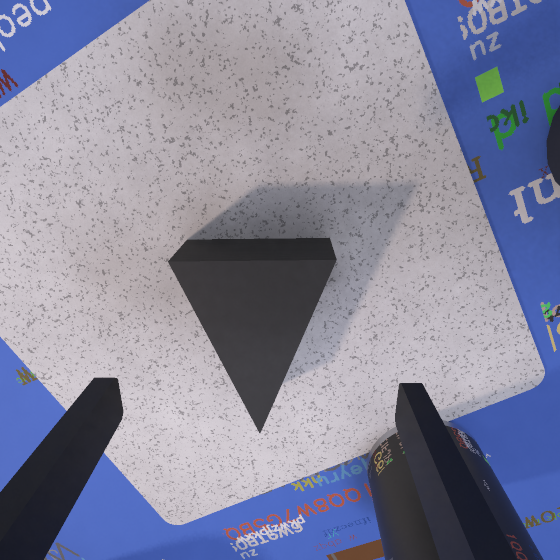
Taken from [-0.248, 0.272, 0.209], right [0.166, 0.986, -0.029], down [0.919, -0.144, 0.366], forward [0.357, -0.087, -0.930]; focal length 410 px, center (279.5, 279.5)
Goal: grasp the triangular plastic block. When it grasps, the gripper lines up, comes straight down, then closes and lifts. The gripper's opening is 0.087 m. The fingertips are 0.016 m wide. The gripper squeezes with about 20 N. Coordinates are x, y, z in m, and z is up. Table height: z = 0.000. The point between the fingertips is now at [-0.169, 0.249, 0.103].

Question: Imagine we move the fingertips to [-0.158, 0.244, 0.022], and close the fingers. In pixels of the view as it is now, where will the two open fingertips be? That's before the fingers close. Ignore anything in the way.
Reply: [180, 313] and [352, 316]

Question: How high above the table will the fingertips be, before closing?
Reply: 0.022 m

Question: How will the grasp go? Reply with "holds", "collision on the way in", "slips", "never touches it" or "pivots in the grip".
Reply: holds

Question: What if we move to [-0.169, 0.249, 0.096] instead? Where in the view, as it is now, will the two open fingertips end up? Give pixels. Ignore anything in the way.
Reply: [128, 382] and [391, 387]
